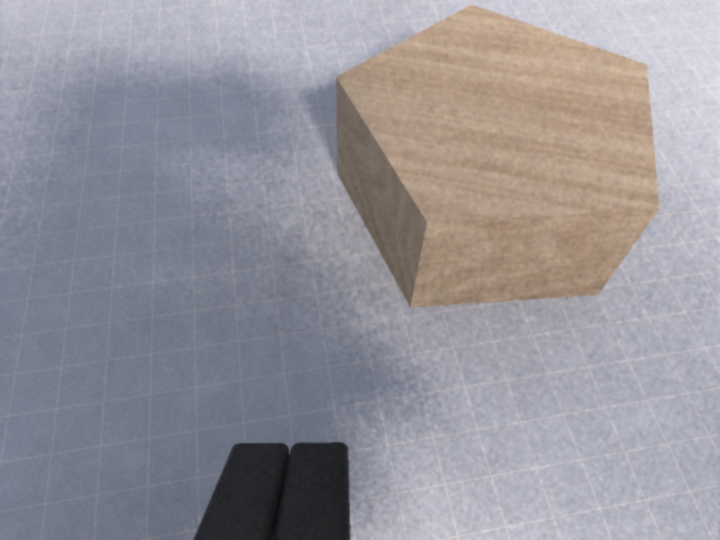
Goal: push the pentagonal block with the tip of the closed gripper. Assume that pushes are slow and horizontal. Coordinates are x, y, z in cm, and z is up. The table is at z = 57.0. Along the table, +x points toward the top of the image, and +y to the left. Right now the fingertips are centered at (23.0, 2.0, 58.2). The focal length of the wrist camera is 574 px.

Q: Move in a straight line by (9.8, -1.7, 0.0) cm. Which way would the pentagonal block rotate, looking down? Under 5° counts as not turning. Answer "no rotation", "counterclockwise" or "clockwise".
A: clockwise

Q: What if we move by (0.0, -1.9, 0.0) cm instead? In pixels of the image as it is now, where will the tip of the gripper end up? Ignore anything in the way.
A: (391, 476)

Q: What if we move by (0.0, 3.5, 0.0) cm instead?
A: (107, 474)
